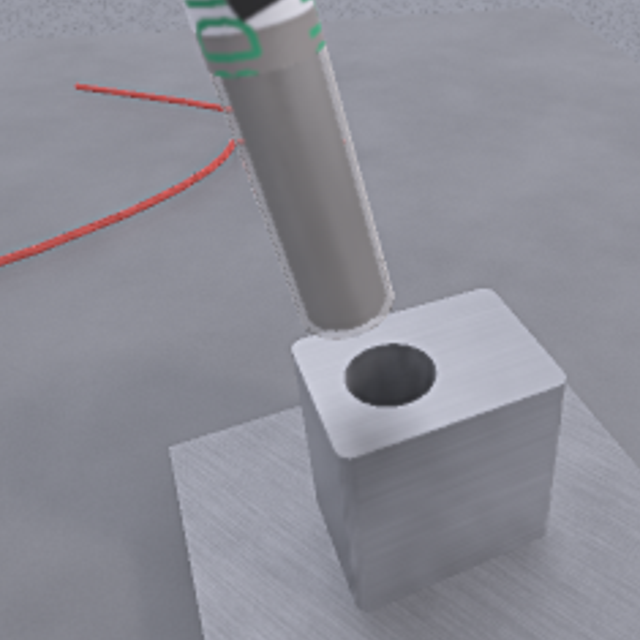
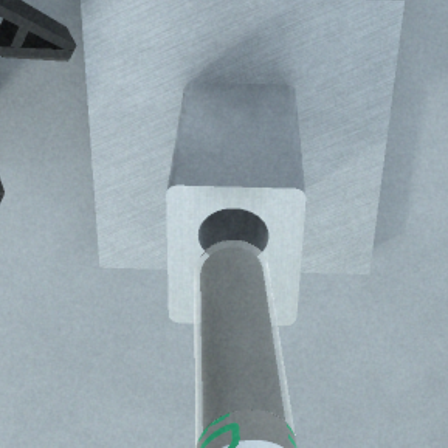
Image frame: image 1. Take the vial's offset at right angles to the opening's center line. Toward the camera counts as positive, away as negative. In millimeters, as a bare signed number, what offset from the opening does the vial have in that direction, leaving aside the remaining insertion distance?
1.9
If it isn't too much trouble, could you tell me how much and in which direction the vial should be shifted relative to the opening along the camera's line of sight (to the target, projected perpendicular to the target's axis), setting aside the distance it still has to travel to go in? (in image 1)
1.9 mm away from the camera
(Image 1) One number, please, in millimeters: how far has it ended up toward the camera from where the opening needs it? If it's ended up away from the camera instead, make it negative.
+1.9 mm
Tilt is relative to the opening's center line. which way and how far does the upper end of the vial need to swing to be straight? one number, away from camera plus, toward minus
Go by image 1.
-2.0°
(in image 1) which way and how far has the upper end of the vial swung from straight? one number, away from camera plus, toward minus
+2.0°
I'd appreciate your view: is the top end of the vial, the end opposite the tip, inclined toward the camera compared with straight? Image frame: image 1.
No
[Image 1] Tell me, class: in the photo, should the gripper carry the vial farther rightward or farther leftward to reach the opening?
It should carry it farther rightward.
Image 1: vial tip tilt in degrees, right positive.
9.8
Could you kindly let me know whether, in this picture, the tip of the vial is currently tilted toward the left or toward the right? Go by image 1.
The tip is tilted toward the right.
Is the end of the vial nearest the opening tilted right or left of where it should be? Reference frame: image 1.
right
